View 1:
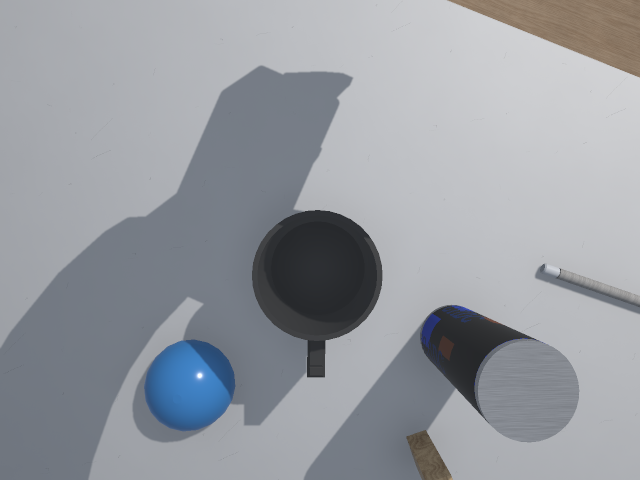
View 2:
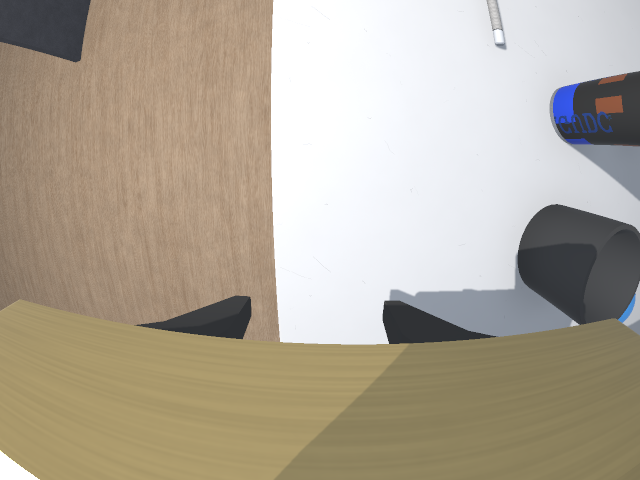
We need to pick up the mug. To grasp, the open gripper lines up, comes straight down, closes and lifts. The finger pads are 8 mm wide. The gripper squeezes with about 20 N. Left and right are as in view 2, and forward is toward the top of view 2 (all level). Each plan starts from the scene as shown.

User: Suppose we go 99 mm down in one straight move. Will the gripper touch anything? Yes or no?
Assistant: No

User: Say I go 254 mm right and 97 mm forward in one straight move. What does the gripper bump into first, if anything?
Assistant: The can

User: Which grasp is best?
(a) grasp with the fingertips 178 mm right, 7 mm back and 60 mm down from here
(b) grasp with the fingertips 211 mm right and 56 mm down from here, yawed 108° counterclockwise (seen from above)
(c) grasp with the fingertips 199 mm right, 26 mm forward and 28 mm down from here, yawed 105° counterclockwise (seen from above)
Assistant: (a)

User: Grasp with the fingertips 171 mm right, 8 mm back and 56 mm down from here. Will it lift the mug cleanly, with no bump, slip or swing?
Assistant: Yes

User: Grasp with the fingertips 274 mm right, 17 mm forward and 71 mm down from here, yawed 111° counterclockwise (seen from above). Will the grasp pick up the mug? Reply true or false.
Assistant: true

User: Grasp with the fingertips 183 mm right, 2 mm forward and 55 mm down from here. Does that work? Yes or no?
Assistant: Yes

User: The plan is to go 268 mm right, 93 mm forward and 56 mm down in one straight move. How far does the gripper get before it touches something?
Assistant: About 206 mm

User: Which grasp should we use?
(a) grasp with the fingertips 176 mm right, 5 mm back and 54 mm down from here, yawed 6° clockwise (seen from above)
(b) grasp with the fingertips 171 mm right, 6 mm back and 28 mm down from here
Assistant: (a)

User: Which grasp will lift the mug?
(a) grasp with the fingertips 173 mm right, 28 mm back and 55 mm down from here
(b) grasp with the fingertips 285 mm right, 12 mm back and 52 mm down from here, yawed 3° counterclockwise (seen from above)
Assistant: (a)

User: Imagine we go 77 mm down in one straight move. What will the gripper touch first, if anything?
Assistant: Nothing
